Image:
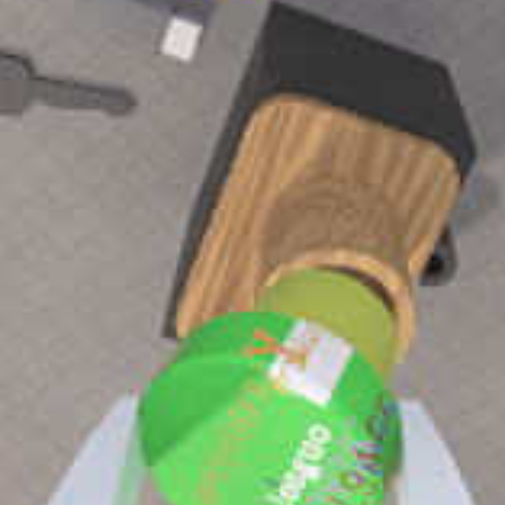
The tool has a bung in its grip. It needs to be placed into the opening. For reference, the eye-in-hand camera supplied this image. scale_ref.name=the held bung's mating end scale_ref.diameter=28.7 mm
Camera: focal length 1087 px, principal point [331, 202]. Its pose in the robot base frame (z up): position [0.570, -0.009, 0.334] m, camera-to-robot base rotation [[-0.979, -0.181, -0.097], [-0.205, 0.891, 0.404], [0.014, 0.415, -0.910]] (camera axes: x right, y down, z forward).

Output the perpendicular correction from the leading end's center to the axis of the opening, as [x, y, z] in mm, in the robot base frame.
[-6.9, 22.9, 0.0]
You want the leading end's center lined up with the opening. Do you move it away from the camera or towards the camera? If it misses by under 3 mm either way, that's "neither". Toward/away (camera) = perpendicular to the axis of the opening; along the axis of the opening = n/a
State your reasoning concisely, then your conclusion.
Leading end at [326, 332], opening at [334, 322]
Gap along the axis ≈ 43.4 mm
Pushed straight in, it lands at [324, 226]
Its miss has a component of 95.7 px towards the camera
Scale that way ≈ 4.01 px/mm
Offset = 95.7 / 4.01 = 23.9 mm
Final answer: Away
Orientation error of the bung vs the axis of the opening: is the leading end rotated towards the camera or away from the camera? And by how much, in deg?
Towards, 5 degrees
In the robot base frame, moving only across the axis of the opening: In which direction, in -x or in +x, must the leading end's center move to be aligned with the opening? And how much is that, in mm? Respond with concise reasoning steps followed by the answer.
Move right ≈ 1.6 mm, along [-0.97, -0.23, 0.00]
Move away from the camera ≈ 23.8 mm, along [-0.23, 0.97, 0.00]
x: 1.6 × -0.97 + 23.8 × -0.23 = -7.0 mm
Final answer: -x, 7.0 mm
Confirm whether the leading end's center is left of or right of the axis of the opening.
Left
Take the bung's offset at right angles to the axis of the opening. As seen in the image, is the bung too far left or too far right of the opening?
Too far left
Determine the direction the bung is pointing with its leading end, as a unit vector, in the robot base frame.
[-0.29, -0.15, -0.94]
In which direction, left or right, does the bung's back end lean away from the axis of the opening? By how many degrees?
Left, 19 degrees
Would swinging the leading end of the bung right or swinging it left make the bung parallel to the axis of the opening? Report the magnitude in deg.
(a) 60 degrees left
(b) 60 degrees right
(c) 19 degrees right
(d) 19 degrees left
d
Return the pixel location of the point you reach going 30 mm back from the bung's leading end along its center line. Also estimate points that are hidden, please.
[267, 442]
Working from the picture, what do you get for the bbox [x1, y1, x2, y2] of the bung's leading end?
[257, 269, 398, 392]
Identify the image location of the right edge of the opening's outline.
[398, 320]
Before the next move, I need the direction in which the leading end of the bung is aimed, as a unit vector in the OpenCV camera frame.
[0.30, -0.47, 0.83]
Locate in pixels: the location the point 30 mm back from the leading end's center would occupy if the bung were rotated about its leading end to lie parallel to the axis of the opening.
[328, 434]
